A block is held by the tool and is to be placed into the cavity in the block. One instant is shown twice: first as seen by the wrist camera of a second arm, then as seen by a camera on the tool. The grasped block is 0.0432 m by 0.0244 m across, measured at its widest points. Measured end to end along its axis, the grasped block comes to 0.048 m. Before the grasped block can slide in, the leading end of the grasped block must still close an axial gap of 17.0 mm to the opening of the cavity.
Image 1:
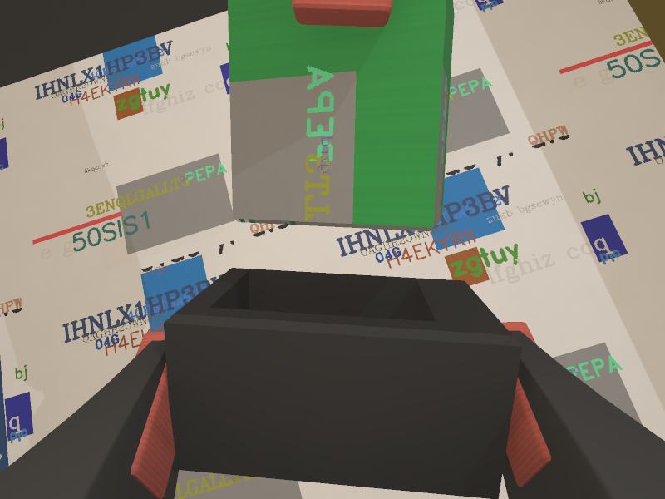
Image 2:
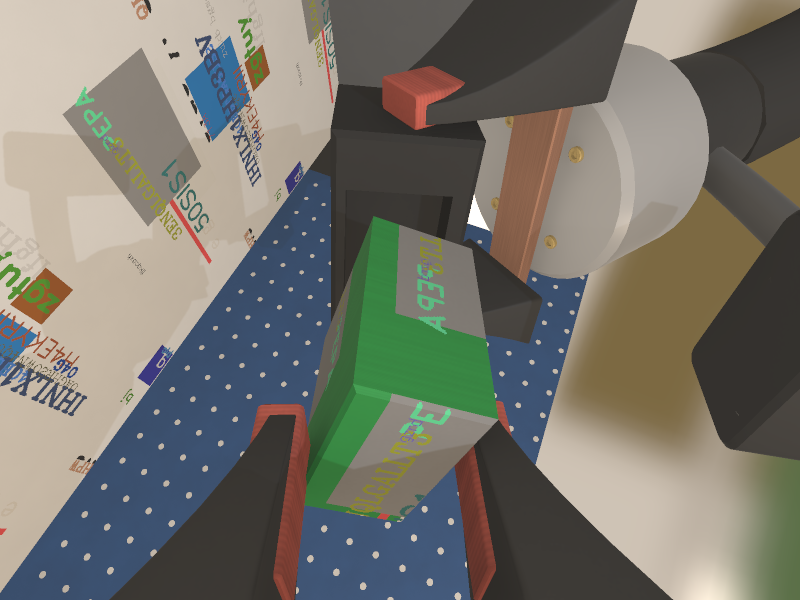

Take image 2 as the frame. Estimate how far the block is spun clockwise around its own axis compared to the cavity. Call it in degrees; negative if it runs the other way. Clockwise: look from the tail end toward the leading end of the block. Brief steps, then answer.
Across its leading end, its midline runs from (349, 283) to (431, 307)
Matched to the cavity, that would run from (348, 291) to (434, 299)
So it's rolled about 15° clockwise
Final answer: 15
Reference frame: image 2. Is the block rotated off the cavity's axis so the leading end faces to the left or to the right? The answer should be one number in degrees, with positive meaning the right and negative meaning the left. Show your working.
Leading end at (391, 295)
30 mm back along its center line: (386, 390)
If it were straight, that would be at (396, 388)
The difference has a component of 9.9 px to the left
At about 4.73 px/mm, that's 9.9 / 4.73 = 2.1 mm
Its tail end leans asin(2.1 / 30) = 4° that way, so its leading end points to the right
Final answer: 4
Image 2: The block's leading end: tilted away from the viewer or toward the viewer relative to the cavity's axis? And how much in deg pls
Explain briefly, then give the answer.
Leading end at (391, 295)
30 mm back along its center line: (386, 390)
If it were straight, that would be at (396, 388)
The difference has a component of 1.4 px away from the viewer
At about 2.92 px/mm, that's 1.4 / 2.92 = 0.5 mm
Its tail end leans asin(0.5 / 30) = 1° that way, so its leading end points toward the viewer
Final answer: 1° toward
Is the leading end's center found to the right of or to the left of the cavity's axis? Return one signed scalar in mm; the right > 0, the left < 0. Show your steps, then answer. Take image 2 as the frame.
Leading end at (391, 295), cavity at (392, 265)
Gap along the axis ≈ 17.0 mm
Pushed straight in, it lands at (389, 256)
Its miss has a component of 2.0 px to the left
Scale that way ≈ 3.45 px/mm
Offset = 2.0 / 3.45 = 0.6 mm
Final answer: -0.6
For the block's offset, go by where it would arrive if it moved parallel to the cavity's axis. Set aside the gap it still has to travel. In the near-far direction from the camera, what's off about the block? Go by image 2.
It's too near the camera.
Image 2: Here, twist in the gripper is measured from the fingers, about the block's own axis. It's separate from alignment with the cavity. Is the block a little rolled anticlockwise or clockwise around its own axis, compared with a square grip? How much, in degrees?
19° clockwise
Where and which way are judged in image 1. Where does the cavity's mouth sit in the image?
(326, 292)
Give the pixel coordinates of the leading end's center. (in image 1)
(342, 222)
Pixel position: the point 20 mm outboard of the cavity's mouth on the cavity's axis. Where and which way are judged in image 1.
(329, 209)
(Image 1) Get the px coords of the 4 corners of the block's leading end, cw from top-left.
(238, 222), (284, 216), (438, 222), (429, 231)
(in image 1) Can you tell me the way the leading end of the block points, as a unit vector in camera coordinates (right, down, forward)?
[-0.02, 0.99, 0.15]
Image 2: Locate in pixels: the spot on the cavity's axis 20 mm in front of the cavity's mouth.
(394, 312)
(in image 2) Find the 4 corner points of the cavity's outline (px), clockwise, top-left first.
(345, 189), (453, 196), (428, 324), (342, 320)
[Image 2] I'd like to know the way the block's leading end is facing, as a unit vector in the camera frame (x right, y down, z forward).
[0.02, -0.68, 0.74]
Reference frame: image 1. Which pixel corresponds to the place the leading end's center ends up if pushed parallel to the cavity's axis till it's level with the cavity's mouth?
(339, 291)
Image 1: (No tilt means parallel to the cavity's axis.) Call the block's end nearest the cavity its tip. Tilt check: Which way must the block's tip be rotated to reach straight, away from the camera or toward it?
The tip must be rotated 4° away from the camera.
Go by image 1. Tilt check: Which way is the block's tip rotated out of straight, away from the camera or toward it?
The tip is rotated 4° toward the camera.
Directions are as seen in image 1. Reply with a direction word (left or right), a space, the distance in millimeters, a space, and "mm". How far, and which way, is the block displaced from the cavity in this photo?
right 3.1 mm
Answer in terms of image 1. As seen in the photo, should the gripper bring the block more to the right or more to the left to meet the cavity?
It should bring it more to the left.
